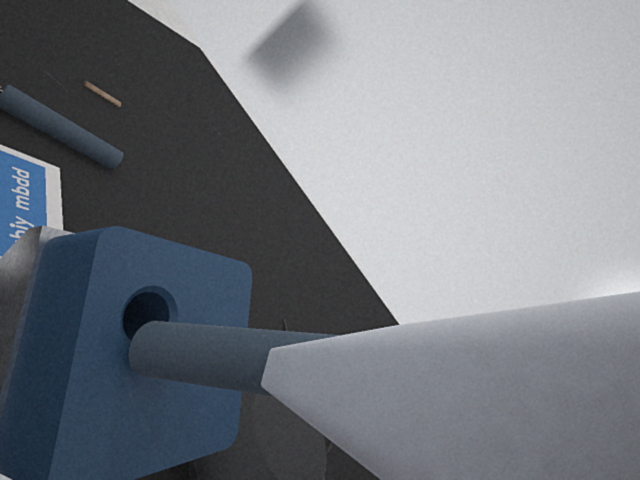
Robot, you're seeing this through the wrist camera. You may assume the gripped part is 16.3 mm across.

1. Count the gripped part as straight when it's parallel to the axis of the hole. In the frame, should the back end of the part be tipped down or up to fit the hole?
up
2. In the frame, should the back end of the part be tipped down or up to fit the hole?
up
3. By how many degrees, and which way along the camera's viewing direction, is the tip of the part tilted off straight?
7° toward the camera
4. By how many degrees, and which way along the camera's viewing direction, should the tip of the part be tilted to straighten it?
7° away from the camera
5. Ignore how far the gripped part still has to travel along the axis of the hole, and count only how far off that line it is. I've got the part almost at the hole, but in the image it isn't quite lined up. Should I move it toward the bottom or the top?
top
